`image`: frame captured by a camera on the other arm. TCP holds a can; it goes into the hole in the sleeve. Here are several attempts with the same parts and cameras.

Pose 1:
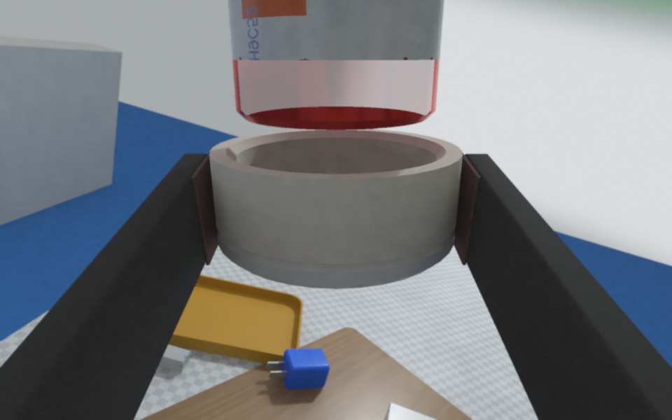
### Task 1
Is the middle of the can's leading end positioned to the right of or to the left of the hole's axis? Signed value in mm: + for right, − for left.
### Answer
0.0

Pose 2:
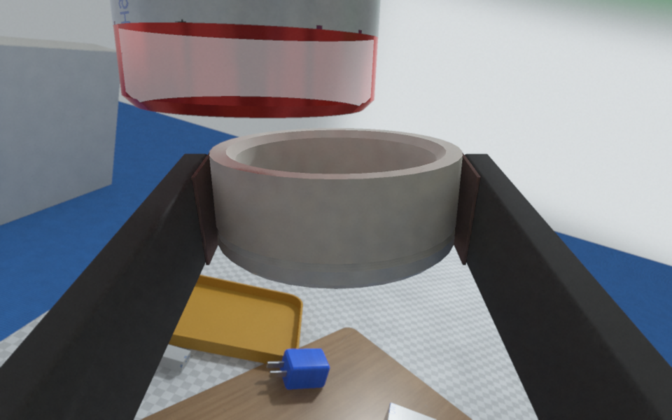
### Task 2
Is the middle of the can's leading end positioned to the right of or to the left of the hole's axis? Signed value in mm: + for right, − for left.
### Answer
-17.8

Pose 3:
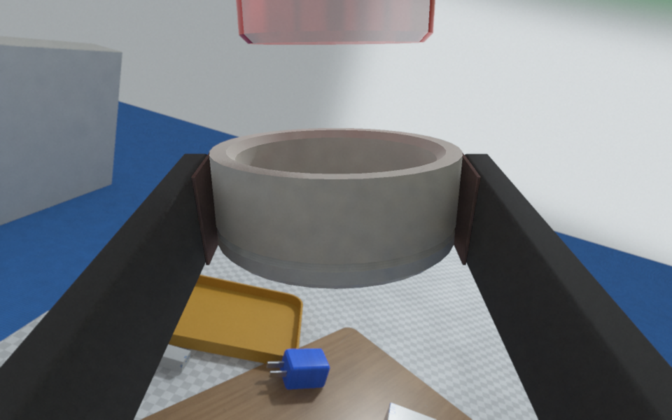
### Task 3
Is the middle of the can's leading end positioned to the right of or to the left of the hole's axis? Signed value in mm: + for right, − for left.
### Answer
0.0

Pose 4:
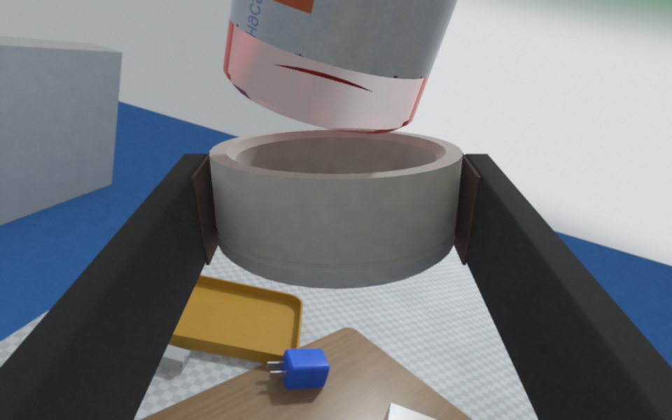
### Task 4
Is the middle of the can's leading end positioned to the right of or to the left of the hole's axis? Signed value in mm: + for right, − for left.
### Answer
-3.9
